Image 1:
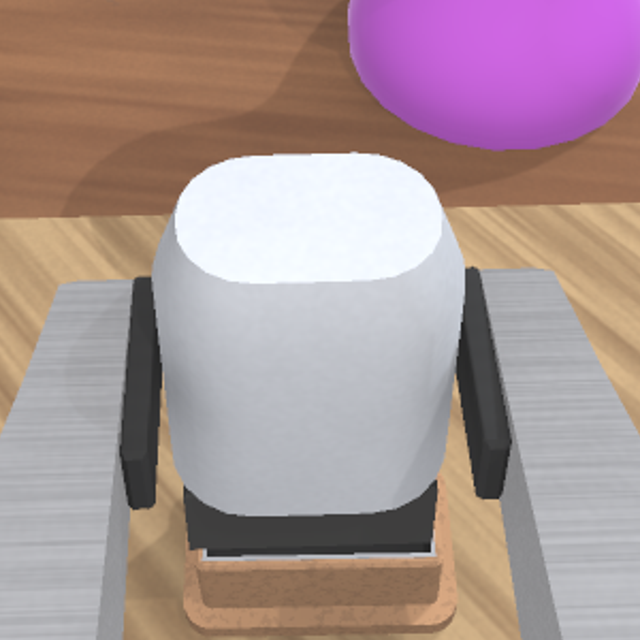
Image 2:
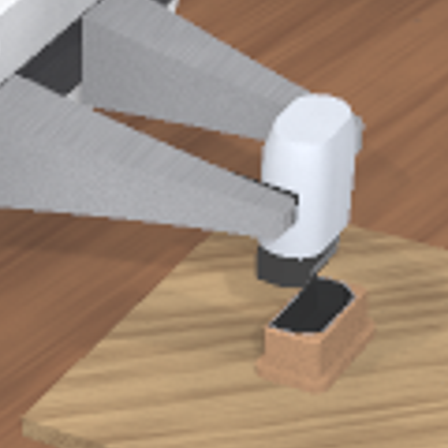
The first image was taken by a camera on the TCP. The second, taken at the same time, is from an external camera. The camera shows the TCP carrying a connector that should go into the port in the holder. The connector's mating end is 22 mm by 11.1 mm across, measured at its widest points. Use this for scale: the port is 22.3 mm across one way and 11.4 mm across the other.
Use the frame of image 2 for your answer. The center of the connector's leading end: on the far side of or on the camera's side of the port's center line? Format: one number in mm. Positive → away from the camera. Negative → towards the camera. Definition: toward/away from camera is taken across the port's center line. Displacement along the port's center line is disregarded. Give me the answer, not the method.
3
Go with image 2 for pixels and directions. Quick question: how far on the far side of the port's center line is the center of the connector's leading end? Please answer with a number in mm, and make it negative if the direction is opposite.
3
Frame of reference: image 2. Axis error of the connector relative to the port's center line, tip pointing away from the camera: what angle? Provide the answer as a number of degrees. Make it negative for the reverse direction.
4
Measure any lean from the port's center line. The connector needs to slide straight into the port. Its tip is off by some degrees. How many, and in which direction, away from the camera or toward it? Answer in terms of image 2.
4 degrees, away from the camera.
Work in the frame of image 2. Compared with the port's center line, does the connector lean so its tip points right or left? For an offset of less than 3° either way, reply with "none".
Left
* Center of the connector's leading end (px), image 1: (308, 492)
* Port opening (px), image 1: (317, 499)
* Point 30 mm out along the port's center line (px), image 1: (312, 343)
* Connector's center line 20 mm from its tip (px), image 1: (308, 361)
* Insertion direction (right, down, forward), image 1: [0.04, 0.71, 0.71]
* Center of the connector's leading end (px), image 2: (300, 261)
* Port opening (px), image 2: (315, 307)
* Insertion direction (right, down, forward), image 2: [0.11, 0.83, 0.55]
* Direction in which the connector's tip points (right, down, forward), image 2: [0.04, 0.79, 0.62]
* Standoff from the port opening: 11 mm
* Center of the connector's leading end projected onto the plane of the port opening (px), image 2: (300, 300)
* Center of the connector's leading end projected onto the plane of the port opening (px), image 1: (310, 540)
